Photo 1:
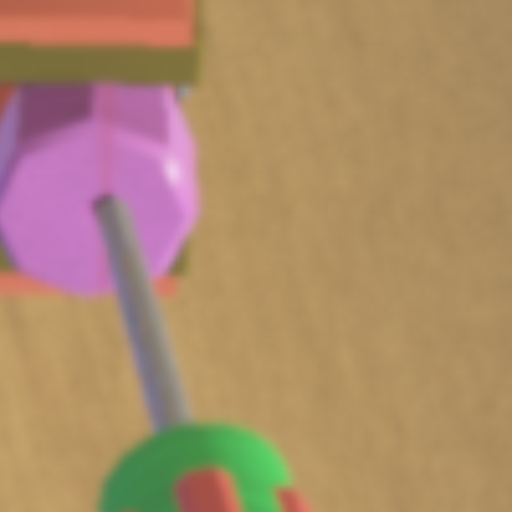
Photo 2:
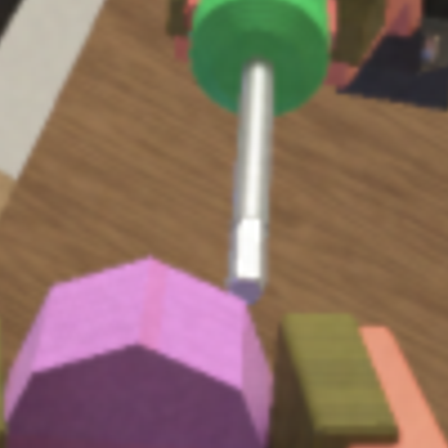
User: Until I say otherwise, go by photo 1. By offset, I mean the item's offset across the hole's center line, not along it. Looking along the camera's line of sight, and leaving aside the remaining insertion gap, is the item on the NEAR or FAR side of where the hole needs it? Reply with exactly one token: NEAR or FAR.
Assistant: NEAR

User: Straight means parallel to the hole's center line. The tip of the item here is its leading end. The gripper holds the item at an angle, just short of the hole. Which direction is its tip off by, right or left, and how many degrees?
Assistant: Left, 9 degrees
